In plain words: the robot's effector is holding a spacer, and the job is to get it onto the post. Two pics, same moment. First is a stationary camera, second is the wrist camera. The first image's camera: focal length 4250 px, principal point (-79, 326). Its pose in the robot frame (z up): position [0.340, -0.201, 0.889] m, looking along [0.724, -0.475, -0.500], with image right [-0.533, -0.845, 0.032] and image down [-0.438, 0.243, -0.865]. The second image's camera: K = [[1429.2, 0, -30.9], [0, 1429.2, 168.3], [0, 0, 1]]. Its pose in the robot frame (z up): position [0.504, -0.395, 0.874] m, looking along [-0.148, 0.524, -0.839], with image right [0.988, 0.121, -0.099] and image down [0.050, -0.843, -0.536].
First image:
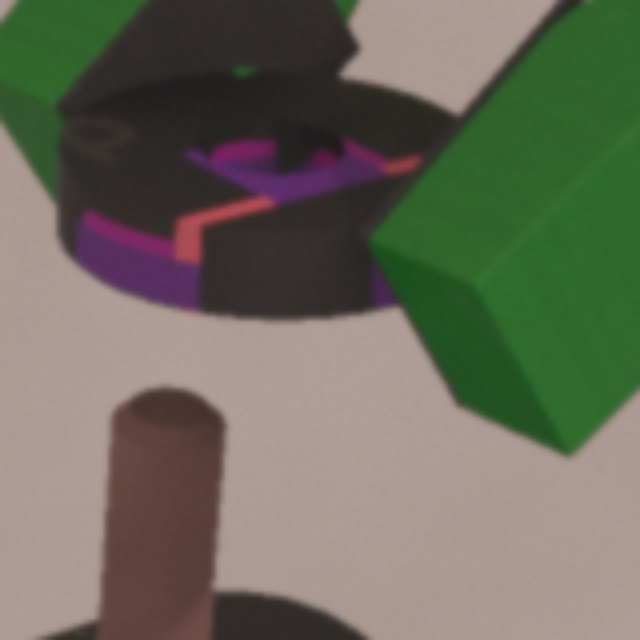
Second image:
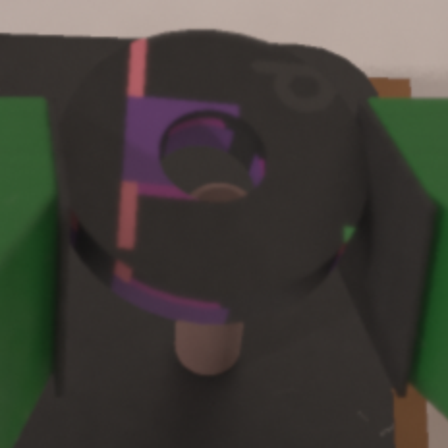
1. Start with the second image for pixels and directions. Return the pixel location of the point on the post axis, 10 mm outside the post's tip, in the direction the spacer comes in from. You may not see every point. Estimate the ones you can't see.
(226, 147)
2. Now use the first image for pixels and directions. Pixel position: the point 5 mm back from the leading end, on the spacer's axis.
(271, 154)
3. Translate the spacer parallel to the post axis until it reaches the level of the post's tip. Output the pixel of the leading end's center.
(254, 400)
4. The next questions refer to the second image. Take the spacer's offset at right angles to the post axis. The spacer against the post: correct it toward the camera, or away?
away
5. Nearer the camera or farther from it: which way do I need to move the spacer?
Farther from it.
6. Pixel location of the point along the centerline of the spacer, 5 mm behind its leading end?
(211, 157)
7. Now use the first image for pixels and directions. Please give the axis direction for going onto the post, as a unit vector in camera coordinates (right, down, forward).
[-0.03, 0.87, 0.50]
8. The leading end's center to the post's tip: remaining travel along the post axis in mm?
11 mm
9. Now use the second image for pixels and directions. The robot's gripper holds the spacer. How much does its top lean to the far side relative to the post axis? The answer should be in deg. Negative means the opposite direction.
-1
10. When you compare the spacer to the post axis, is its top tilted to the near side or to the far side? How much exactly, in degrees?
1 degree to the near side
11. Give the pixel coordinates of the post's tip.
(220, 209)
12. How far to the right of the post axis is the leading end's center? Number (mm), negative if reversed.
-2
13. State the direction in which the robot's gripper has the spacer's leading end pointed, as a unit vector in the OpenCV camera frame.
[0.00, 0.51, 0.86]
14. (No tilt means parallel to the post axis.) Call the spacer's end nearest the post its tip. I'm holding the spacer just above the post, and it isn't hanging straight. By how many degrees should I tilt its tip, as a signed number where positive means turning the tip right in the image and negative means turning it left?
6°
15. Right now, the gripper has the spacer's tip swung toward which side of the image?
Left
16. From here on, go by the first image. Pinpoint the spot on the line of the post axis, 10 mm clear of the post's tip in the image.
(180, 255)
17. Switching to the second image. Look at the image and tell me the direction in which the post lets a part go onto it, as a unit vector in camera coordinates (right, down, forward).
[0.10, 0.54, 0.84]
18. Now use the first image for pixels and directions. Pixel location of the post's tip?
(170, 407)
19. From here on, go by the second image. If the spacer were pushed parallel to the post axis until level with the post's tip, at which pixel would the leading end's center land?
(197, 254)
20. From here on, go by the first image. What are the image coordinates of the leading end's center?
(268, 236)
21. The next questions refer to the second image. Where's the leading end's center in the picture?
(202, 189)
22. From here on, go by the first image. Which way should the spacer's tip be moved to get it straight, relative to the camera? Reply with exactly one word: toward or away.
away
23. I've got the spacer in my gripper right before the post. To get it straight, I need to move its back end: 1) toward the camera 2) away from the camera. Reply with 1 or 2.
1
